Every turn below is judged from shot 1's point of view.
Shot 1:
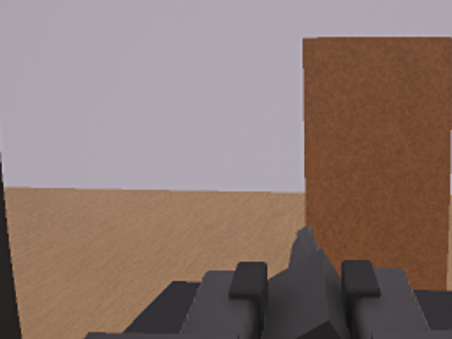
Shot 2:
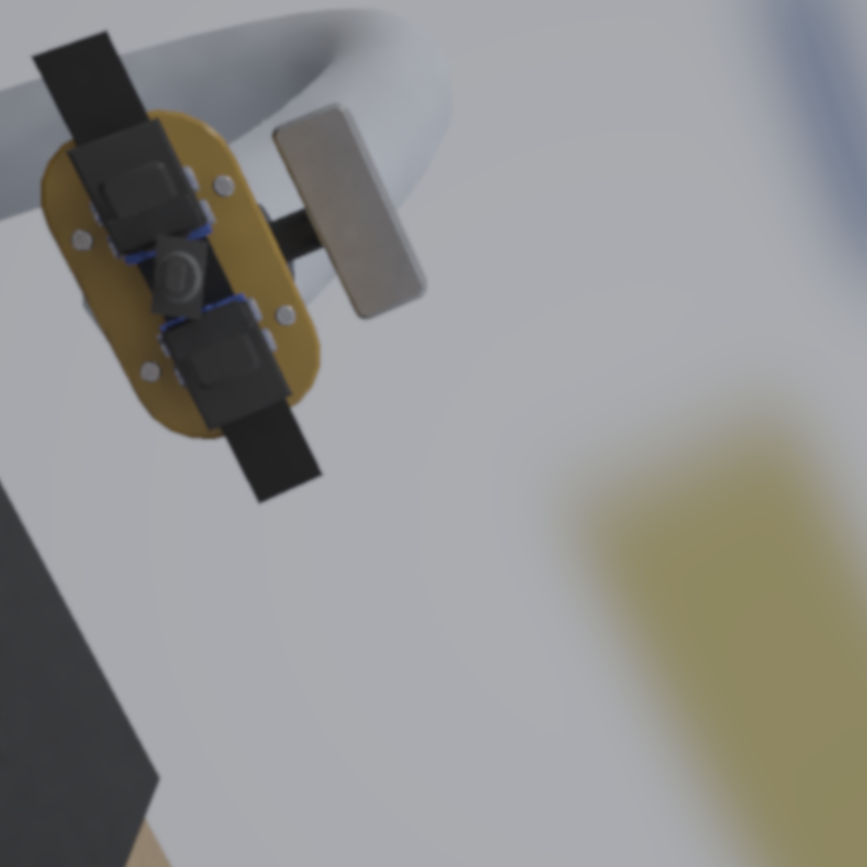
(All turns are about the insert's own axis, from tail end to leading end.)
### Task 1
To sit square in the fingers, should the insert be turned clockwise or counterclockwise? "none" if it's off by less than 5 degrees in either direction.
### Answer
clockwise

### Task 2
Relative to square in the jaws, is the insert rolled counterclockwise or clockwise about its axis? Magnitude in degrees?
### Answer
counterclockwise, 31 degrees
